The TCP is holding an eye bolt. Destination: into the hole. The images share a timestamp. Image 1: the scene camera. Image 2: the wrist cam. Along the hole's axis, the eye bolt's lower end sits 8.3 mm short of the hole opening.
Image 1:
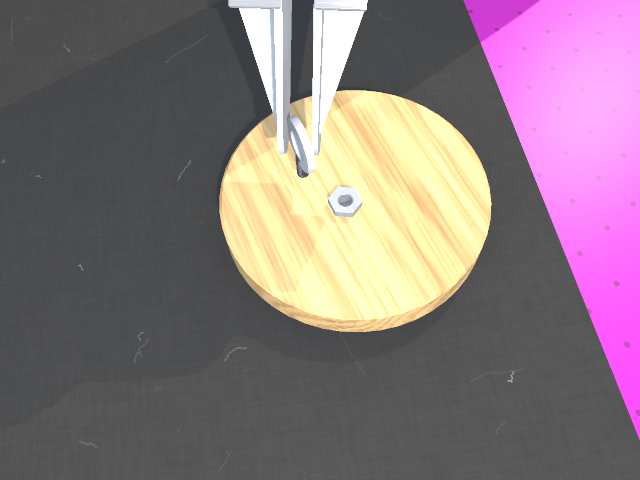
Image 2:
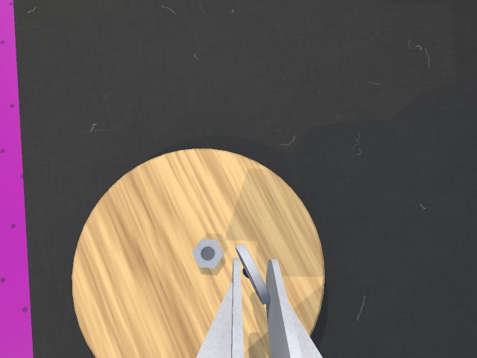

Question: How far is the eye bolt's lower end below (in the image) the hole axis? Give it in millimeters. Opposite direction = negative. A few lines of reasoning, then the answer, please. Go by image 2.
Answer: Tip at (248,271), hole at (207,253)
Gap along the axis ≈ 8.3 mm
Pushed straight in, it lands at (246,270)
Its miss has a component of 16.7 px toward the bottom of the picture
Scale that way ≈ 2.33 px/mm
Offset = 16.7 / 2.33 = 7.2 mm
So: 7.2
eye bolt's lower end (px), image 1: (303,173)
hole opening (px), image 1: (345,199)
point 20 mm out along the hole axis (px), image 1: (345,171)
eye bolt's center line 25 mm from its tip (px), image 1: (299,134)
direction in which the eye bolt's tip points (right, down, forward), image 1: [0.02, 0.48, 0.88]
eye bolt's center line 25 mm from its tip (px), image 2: (254,274)
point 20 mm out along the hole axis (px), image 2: (205,252)
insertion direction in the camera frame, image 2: [-0.03, 0.21, 0.98]
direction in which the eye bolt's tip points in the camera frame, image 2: [-0.03, 0.21, 0.98]
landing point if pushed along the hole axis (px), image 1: (304,184)
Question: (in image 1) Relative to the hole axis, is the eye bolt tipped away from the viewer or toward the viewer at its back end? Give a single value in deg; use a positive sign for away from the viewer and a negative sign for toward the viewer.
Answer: 0
